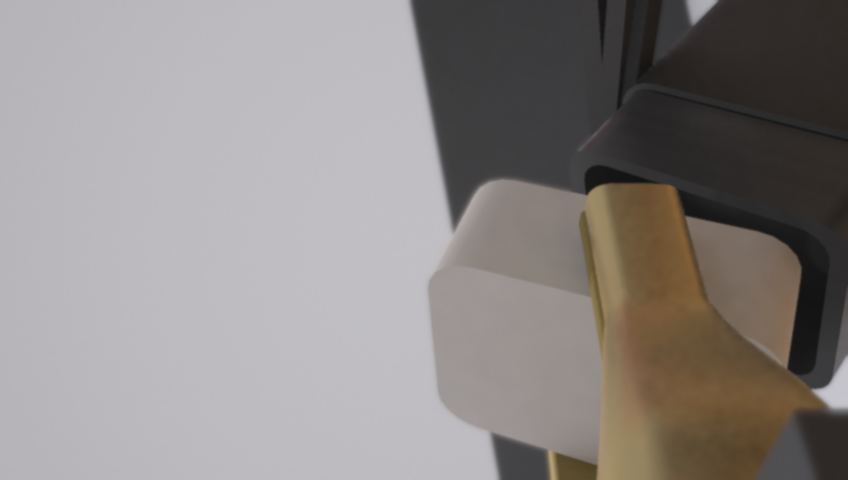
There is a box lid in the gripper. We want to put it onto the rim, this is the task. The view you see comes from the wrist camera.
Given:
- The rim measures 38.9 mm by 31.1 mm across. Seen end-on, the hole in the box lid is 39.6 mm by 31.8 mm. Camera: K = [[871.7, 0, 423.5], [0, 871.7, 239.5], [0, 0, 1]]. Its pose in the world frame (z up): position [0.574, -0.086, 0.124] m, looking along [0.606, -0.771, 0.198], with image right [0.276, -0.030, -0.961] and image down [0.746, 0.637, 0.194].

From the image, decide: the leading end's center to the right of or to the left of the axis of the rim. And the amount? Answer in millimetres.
Left, 6 mm
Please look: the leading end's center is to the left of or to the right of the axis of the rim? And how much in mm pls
Left, 6 mm
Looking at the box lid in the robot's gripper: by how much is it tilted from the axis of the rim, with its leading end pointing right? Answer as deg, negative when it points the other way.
-16
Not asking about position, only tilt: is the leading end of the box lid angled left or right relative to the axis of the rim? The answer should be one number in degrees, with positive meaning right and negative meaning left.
-16
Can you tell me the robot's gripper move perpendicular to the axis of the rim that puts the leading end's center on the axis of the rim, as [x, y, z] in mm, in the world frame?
[0.1, 4.4, -5.3]
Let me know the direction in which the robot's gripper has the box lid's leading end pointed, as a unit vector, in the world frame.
[-0.02, -0.93, -0.37]
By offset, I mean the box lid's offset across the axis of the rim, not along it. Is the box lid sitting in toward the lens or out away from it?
out
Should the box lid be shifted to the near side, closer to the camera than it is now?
Yes
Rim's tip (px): (696, 270)
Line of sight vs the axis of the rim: 52°
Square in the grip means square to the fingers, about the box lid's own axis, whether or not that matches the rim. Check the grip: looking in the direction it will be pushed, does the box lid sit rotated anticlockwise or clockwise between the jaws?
It sits rotated anticlockwise between the jaws.
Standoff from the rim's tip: 9 mm
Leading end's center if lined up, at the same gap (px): (664, 310)
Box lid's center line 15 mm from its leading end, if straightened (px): (557, 368)
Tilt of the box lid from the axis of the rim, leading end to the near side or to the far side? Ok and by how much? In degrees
Far side, 9°
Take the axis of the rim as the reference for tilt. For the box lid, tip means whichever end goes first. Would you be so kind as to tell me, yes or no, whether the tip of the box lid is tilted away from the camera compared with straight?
Yes
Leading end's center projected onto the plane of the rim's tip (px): (651, 256)
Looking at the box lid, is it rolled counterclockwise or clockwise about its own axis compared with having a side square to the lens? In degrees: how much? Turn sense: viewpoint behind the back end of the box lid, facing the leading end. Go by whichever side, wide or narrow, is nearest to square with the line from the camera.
Counterclockwise, 7°
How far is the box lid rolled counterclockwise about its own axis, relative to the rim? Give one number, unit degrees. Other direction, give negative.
-8
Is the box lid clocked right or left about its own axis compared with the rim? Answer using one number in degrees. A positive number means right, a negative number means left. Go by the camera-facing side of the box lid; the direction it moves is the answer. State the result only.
8
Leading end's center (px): (619, 294)
